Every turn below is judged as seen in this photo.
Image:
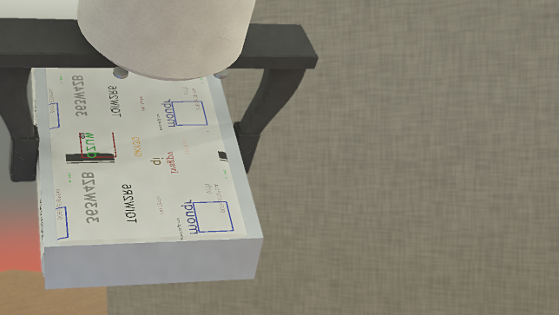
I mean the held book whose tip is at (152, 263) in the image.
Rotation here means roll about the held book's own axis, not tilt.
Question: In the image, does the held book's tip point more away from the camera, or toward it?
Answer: toward
